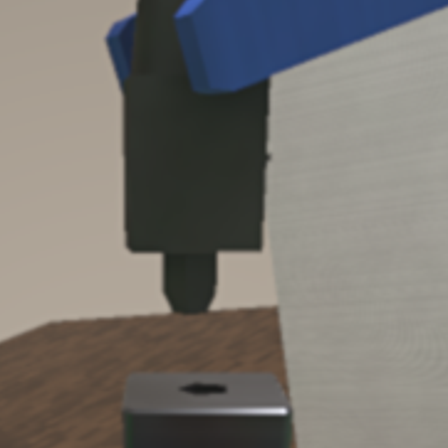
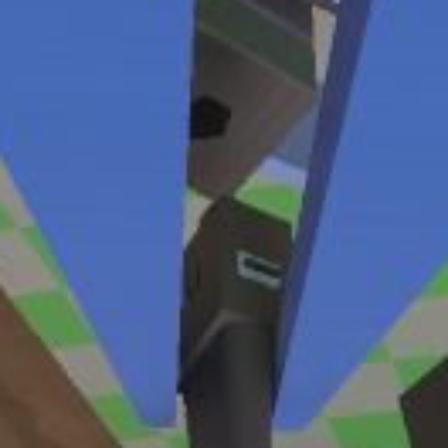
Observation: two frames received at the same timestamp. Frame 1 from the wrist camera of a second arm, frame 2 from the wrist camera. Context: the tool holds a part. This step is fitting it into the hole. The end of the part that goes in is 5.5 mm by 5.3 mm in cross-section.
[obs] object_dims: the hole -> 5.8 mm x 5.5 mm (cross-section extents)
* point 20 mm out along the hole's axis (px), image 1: (208, 190)
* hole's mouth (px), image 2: (205, 118)
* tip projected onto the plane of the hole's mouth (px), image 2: (225, 147)
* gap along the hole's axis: 9 mm

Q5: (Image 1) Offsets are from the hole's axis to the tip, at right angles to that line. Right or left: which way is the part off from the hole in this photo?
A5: It's off to the left.

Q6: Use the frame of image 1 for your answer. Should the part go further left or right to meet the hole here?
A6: right
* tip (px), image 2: (226, 207)

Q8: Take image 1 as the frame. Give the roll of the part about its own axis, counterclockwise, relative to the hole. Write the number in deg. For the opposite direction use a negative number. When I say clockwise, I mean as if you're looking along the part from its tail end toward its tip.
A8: 7
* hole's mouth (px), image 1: (204, 388)

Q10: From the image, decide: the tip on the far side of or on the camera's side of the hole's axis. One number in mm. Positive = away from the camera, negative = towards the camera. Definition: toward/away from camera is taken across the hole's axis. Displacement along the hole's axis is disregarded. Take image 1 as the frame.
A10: -4
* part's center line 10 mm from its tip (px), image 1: (191, 206)
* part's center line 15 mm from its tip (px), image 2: (227, 318)

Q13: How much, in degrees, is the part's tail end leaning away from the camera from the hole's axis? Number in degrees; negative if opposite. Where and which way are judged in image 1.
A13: 0
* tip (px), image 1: (190, 312)
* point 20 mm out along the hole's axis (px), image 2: (206, 263)
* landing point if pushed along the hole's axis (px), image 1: (189, 397)
